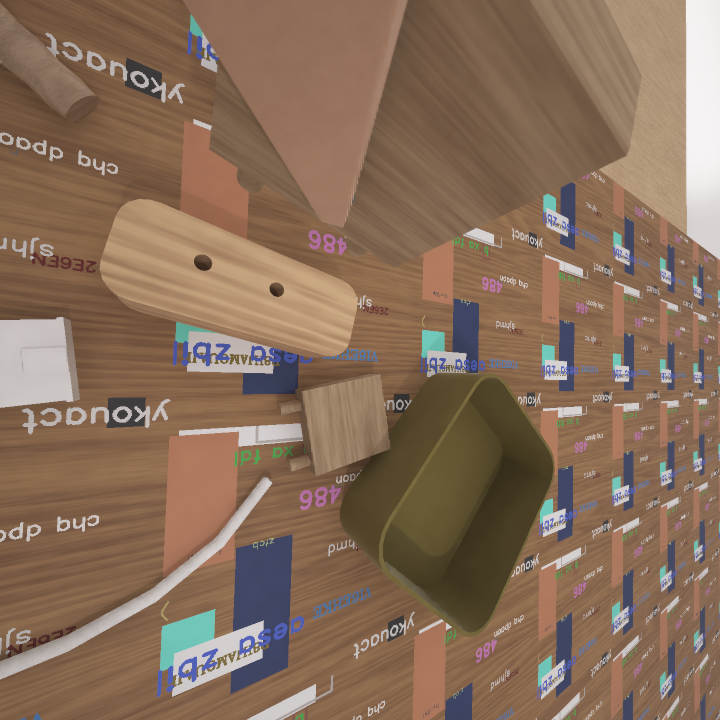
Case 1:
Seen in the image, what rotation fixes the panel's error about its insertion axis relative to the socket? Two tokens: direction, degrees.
anticlockwise 6

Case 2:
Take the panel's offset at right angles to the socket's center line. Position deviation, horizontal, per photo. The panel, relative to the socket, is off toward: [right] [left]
Right

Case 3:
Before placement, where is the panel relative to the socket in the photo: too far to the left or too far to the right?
It's too far to the right.
